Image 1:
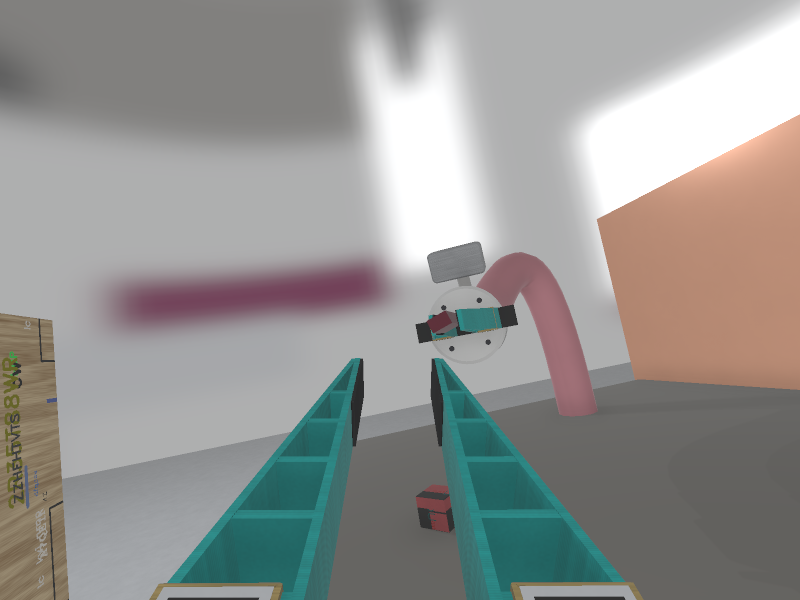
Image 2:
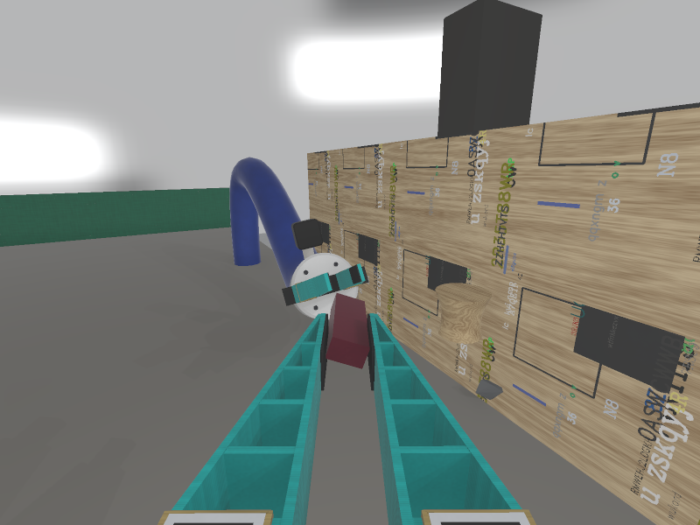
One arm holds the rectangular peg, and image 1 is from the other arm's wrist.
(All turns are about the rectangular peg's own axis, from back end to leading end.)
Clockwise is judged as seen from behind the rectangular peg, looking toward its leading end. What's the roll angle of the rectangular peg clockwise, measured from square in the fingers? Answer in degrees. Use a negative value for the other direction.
18
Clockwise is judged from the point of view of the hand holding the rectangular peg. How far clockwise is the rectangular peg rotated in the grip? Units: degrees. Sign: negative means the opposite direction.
18
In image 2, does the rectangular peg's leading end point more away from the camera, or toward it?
Away
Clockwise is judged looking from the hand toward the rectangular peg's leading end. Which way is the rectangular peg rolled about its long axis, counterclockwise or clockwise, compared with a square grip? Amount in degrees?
Clockwise, 18°
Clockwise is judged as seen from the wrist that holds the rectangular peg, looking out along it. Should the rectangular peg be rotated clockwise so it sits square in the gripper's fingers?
No
